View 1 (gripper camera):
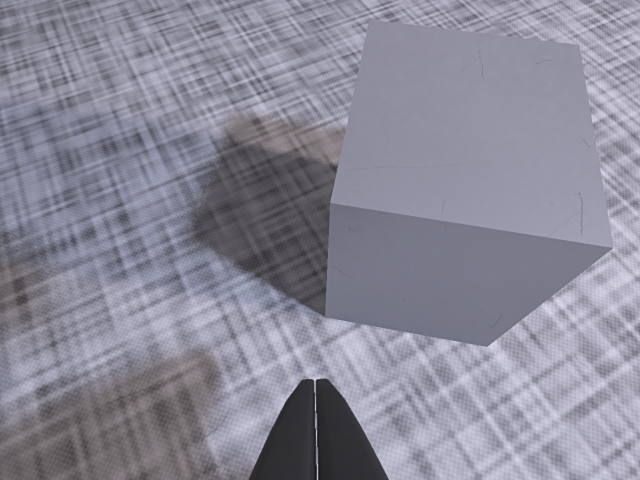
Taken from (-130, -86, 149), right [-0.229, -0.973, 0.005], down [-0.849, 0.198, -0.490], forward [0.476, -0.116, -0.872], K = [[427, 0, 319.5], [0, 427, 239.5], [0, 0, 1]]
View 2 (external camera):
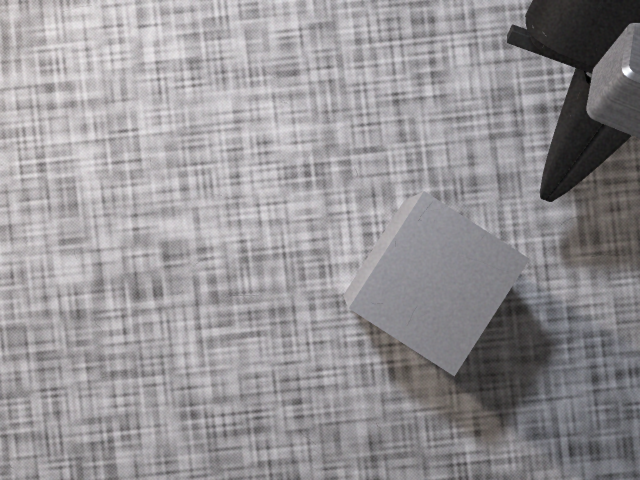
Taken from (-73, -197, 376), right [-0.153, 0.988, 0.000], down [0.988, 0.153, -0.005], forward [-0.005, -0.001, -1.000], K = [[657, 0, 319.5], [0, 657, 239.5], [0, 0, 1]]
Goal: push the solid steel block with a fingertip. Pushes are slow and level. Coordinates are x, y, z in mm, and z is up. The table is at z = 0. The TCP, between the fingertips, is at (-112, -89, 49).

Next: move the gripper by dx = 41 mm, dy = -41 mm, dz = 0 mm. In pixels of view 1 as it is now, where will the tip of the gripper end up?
(423, 206)

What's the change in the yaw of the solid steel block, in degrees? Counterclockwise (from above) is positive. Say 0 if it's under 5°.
0

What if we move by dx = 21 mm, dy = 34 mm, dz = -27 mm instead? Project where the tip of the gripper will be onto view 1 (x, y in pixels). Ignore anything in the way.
(185, 360)

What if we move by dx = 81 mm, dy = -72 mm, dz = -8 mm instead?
(463, 108)

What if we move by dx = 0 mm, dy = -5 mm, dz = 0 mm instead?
(335, 382)

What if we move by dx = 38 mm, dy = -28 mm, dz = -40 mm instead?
(367, 281)
